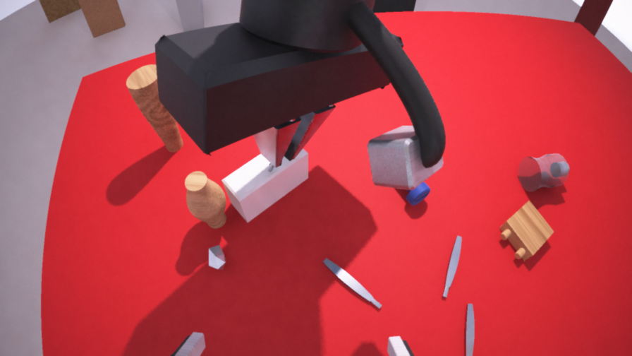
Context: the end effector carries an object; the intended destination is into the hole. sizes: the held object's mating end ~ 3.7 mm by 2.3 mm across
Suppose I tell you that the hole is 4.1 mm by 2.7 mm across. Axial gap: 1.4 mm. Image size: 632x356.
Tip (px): (270, 170)
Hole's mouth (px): (271, 163)
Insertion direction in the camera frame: [-0.02, 0.55, 0.83]
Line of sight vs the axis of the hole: 37°
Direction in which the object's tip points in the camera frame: [-0.39, 0.59, 0.71]
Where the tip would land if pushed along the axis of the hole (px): (270, 171)
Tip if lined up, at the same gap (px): (271, 162)
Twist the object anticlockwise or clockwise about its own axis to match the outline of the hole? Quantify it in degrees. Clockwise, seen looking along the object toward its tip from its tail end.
Unclear from this view: somewhere between 29° clockwise and 33° anticlockwise. I'd look again from closer, or from another side.
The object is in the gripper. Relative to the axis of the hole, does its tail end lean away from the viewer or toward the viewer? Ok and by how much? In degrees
Can't tell exactly from this view: probably between 40° toward and 9° away. I'd look again from closer, or from another side.
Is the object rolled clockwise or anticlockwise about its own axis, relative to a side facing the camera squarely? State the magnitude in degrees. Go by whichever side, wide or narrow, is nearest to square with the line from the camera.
Unclear from this view: somewhere between 51° clockwise and 12° anticlockwise. I'd look again from closer, or from another side.
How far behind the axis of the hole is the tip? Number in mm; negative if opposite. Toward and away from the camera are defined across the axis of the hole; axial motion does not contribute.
-7.2
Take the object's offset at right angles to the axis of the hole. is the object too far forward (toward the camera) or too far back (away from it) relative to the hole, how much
too far forward, 7.2 mm
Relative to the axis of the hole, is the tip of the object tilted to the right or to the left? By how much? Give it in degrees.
Hard to tell from this view: somewhere between 47° left and 7° left. I'd look again from closer, or from another side.
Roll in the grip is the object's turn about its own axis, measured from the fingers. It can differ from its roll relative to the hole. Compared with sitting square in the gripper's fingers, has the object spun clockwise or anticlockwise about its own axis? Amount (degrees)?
Hard to tell from this view: probably between 32° clockwise and 31° anticlockwise. I'd look again from closer, or from another side.
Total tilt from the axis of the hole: 23°
